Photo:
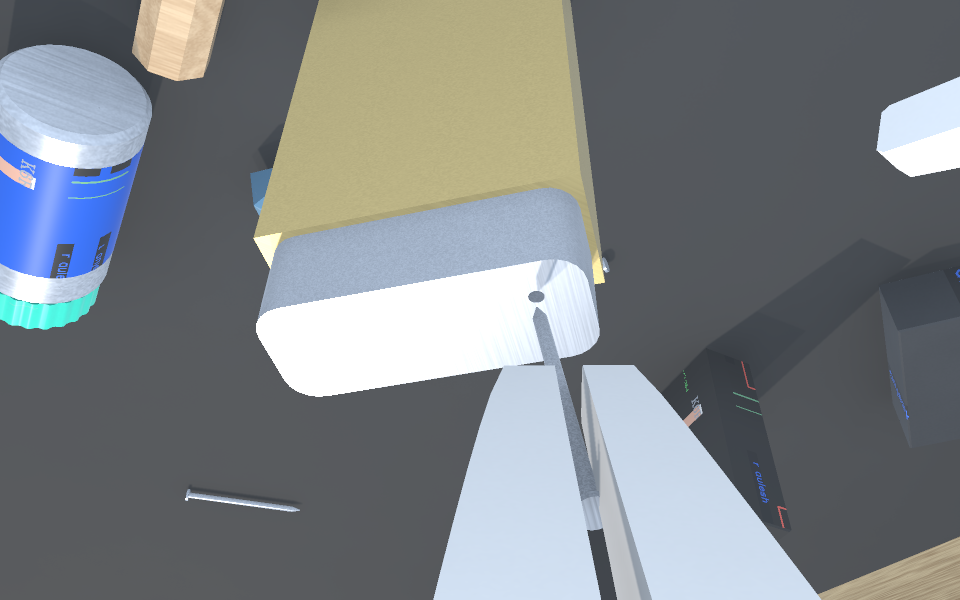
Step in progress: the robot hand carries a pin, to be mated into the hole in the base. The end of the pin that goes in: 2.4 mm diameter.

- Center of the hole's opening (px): [536, 296]
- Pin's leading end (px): [536, 307]
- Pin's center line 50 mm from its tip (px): [593, 509]
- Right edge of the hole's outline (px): [544, 296]
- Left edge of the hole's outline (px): [528, 297]
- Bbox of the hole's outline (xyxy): [528, 290, 544, 302]
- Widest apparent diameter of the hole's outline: 17 px
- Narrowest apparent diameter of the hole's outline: 12 px
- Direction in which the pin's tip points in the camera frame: [-0.08, -0.47, 0.88]
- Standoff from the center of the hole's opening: 2.6 mm
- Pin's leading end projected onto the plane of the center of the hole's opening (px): [536, 296]
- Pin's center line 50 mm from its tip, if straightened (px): [549, 583]
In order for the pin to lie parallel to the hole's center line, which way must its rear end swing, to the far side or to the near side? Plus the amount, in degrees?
Far side, 16°
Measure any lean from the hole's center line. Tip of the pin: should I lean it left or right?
Right.
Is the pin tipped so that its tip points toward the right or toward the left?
Its tip points toward the left.
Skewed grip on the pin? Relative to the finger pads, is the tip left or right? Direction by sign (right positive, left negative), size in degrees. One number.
-6
